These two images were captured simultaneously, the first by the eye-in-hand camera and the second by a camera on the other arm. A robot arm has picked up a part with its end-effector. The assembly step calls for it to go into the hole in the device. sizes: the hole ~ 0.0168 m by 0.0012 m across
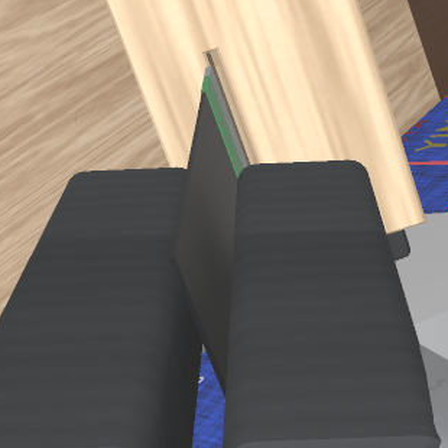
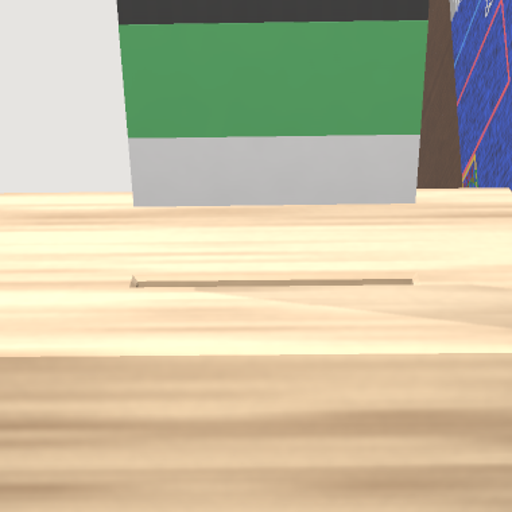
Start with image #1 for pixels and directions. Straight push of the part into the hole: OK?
Yes. It's lined up and straight, so guide it straight in.

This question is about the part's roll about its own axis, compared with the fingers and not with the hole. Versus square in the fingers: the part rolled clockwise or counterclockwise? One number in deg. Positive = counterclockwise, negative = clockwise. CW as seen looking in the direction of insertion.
16
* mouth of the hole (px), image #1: [237, 123]
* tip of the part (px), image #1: [234, 138]
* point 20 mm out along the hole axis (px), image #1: [233, 188]
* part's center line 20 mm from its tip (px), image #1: [229, 208]
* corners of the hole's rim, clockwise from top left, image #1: [205, 54], [216, 50], [267, 190], [256, 193]
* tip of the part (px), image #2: [274, 203]
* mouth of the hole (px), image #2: [274, 279]
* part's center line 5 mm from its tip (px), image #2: [273, 116]
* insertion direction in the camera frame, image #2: [0.01, 0.86, 0.50]
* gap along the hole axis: 4.9 mm
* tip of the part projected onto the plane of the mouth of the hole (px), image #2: [274, 281]
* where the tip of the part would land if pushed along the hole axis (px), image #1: [235, 124]

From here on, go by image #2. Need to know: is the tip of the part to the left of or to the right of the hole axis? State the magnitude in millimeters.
0.0 mm

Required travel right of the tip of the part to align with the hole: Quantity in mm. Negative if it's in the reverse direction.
0.0

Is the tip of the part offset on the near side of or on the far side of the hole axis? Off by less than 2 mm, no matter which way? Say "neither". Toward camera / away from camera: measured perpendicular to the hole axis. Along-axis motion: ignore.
neither
